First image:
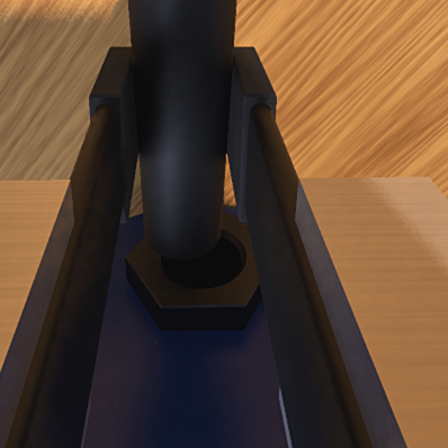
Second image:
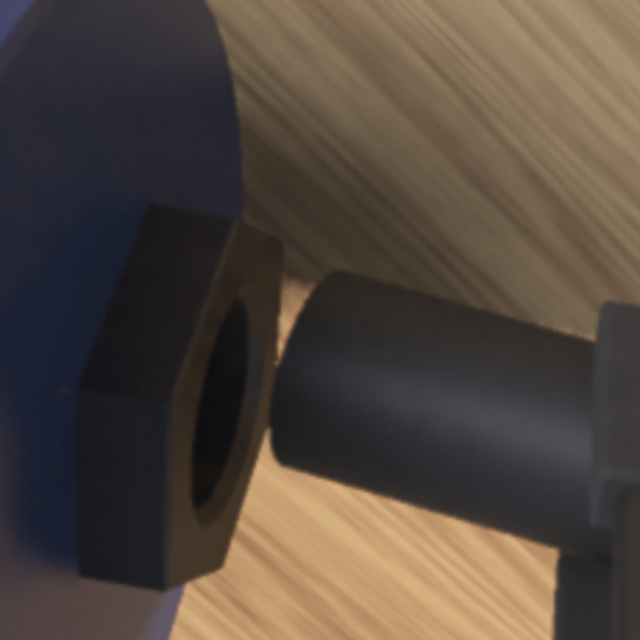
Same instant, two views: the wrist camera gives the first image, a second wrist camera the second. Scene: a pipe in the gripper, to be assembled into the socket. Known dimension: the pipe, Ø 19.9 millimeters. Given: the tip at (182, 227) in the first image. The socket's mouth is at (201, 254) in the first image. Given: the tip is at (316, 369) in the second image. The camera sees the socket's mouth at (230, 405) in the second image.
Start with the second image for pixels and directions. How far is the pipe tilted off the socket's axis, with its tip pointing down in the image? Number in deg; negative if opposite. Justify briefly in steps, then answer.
Tip at (316, 369)
20 mm back along its center line: (511, 425)
If it were straight, that would be at (520, 406)
The difference has a component of 21.5 px down in the image
At about 10.47 px/mm, that's 21.5 / 10.47 = 2.1 mm
Its tail end leans asin(2.1 / 20) = 6° that way, so its tip points up in the image
=> -6
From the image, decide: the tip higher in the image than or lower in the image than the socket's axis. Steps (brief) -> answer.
Tip at (316, 369), socket at (230, 405)
Gap along the axis ≈ 7.6 mm
Pushed straight in, it lands at (238, 355)
Its miss has a component of 51.1 px up in the image
Scale that way ≈ 10.39 px/mm
Offset = 51.1 / 10.39 = 4.9 mm
=> Higher
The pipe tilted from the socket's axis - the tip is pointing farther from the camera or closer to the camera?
Farther
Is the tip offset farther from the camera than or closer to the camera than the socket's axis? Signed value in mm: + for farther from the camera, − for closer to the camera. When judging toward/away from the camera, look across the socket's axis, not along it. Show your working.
The second image: tip at (316, 369), socket at (230, 405)
The first image: tip at (182, 227), socket at (201, 254)
Let g be the gap along the axis, d the offset away from the second image's camera, and s the offset downward in the second image
s ≈ -4.9 mm
In the second image it looks 7.1 mm out along the axis: 0.97 g + 0.23 d = 7.1
In the first image it looks -4.7 mm across the axis (right is positive): 0.49 d + 0.87 s = -4.7
Solving: g = 7.5 mm, d = -0.9 mm
=> -0.9
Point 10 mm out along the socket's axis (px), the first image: (201, 224)
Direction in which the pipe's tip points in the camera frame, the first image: [-0.02, 0.77, 0.63]
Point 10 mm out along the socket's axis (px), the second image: (333, 423)
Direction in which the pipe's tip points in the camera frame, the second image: [-0.95, -0.27, 0.14]
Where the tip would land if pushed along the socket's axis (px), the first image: (183, 250)
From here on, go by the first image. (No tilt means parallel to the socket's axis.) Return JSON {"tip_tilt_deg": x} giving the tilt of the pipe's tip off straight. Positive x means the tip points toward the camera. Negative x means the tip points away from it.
{"tip_tilt_deg": -11}
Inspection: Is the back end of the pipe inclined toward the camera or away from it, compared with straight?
The back end is inclined 11° toward the camera.
